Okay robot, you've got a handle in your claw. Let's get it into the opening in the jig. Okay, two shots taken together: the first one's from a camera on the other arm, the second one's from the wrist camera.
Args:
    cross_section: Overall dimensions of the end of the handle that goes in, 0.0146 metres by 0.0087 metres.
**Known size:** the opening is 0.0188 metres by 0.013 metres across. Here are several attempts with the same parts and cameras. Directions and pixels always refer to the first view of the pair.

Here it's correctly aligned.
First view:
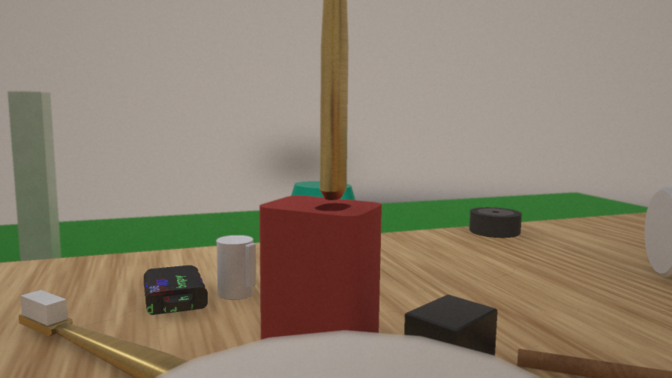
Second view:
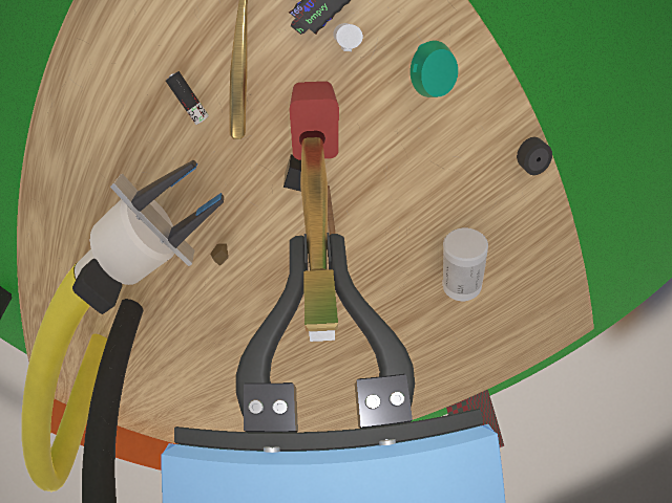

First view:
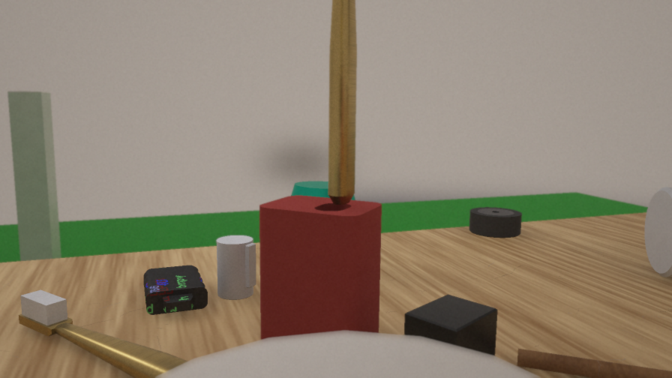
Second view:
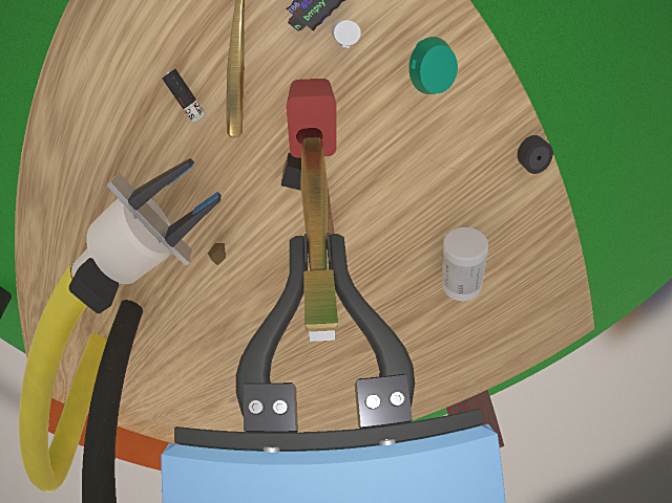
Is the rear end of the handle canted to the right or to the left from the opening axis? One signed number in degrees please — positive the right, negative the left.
0
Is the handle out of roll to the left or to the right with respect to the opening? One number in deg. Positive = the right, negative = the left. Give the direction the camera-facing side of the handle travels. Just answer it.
0
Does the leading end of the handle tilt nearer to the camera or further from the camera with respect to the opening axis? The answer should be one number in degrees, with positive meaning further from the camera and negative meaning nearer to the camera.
0
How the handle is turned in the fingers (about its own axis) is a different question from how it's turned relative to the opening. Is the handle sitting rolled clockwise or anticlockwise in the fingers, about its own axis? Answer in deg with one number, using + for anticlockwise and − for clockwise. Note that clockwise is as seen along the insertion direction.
0
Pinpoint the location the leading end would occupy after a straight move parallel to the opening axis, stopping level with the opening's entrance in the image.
[341, 206]
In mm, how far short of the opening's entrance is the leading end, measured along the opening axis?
1.7 mm

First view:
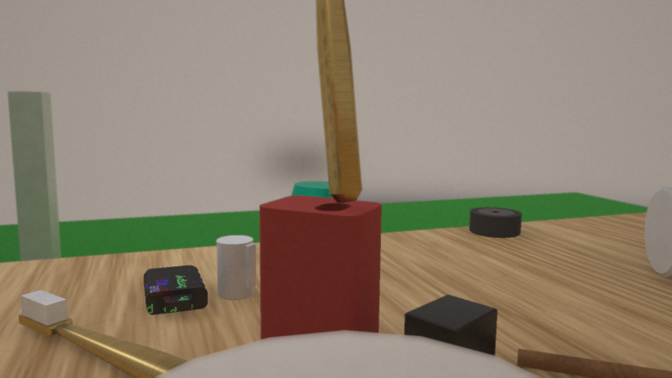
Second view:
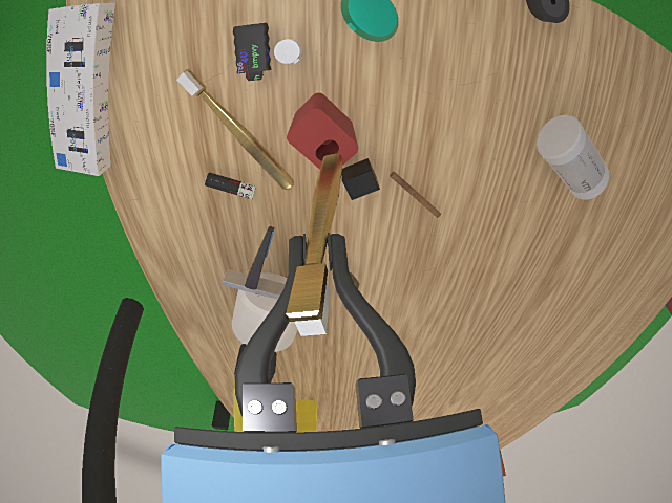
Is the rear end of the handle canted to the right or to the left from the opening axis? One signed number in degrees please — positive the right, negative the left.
-5
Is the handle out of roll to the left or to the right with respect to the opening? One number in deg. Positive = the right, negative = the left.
-32
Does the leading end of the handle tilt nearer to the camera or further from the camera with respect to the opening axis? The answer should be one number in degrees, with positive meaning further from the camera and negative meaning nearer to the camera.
-2
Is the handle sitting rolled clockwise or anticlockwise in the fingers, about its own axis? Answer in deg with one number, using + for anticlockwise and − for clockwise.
12
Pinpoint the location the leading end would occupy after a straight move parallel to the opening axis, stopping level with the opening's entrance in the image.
[346, 208]
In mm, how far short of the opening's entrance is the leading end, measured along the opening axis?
3.1 mm

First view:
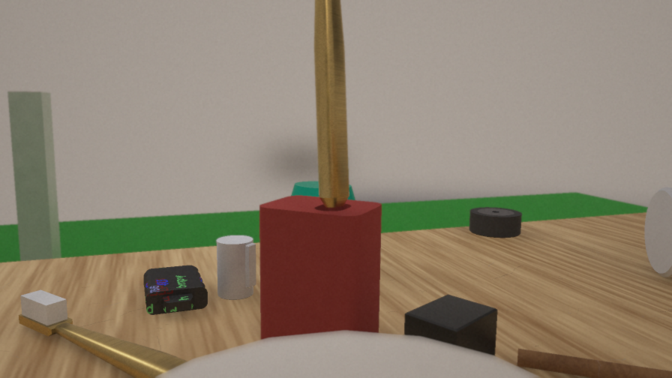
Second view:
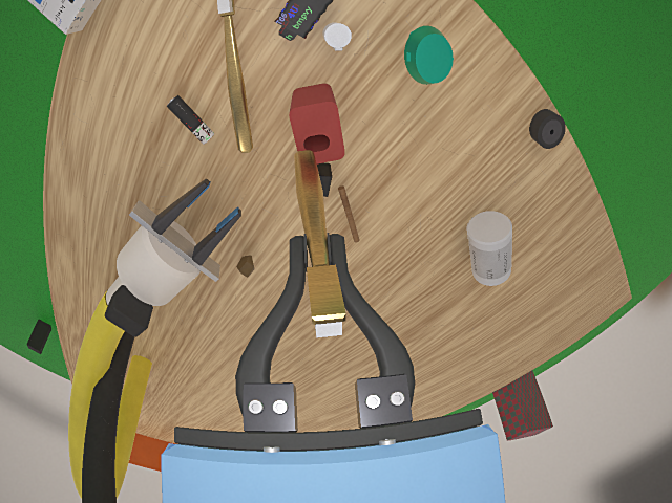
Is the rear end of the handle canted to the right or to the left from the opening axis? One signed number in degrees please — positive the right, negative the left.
-2
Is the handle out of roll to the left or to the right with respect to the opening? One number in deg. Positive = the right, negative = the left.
-9
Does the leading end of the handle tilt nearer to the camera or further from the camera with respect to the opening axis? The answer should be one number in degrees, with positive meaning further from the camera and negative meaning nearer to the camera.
-6
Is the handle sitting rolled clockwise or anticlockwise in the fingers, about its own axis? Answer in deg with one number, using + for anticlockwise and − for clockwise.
0
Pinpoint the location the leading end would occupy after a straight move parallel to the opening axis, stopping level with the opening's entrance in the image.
[334, 212]
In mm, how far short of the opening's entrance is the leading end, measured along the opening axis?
2.5 mm
